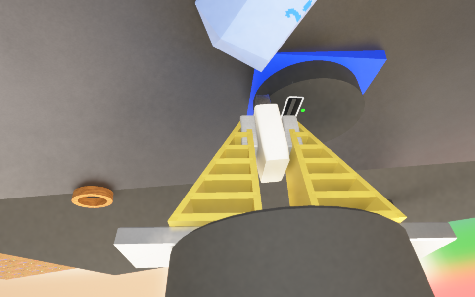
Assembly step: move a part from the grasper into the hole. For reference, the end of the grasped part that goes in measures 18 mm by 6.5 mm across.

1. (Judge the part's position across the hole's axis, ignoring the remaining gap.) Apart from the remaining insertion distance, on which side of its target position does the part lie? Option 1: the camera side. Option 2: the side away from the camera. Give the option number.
1
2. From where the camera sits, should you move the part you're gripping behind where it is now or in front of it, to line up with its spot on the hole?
Behind
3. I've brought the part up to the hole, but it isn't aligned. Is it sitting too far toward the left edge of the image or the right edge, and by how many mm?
The left edge, 15 mm
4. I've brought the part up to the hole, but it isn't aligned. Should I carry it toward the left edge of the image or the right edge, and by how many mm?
The right edge, 15 mm
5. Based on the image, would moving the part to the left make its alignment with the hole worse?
Yes
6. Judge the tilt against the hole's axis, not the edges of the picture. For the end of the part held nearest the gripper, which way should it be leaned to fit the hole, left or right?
left
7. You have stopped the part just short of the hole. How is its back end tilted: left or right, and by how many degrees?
Right, 5°
